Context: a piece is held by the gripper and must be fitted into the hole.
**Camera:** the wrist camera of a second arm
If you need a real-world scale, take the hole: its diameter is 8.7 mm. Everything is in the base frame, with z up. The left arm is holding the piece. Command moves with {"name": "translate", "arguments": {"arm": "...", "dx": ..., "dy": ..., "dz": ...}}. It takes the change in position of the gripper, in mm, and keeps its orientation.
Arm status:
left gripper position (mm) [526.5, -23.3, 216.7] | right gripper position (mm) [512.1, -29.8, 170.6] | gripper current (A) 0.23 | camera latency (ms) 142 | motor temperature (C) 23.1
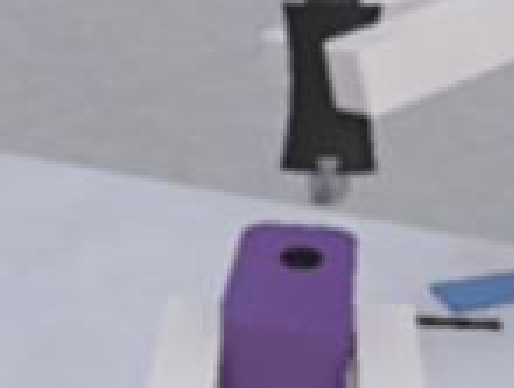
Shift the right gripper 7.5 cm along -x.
{"name": "translate", "arguments": {"arm": "right", "dx": -75.0, "dy": 0.0, "dz": 0.0}}
